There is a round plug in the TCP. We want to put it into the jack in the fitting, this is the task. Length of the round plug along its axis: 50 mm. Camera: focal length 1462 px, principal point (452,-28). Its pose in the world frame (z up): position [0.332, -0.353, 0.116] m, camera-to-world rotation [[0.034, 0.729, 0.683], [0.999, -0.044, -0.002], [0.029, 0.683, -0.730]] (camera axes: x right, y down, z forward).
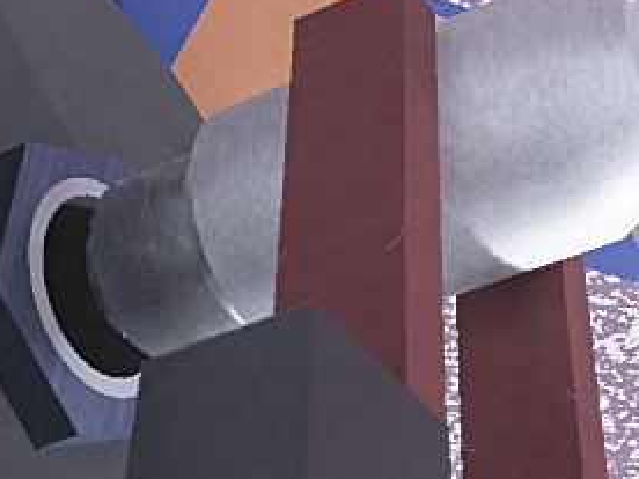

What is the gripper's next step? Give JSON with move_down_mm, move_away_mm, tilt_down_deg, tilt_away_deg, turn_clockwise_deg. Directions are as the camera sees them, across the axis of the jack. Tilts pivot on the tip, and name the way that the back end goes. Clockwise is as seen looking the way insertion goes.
{"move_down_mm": 0.0, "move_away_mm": 0.0, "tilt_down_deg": 0, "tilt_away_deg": 0, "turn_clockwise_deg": 0}
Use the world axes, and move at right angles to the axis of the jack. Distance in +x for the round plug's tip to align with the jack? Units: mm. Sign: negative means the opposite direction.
0
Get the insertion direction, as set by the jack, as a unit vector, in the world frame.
[0.45, -0.89, 0.00]
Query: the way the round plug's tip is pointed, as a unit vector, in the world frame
[0.44, -0.90, 0.00]
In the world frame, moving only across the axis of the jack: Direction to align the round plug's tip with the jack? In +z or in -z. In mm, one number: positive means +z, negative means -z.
0
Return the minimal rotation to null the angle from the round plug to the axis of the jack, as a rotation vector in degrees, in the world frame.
[0, 0, 0]
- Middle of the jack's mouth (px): (104,285)
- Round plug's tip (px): (127,276)
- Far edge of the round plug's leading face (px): (160,264)
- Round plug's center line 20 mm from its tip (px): (324,203)
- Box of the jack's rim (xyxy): [42, 195, 162, 378]
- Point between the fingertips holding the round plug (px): (443,99)
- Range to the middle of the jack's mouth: 13.4 cm
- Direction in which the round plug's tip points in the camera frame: [-0.88, 0.36, 0.30]
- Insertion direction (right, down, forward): [-0.88, 0.37, 0.31]
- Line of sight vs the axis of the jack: 56°
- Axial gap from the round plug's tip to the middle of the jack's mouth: 2 mm
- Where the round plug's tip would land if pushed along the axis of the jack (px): (105,284)
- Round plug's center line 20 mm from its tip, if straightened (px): (324,203)
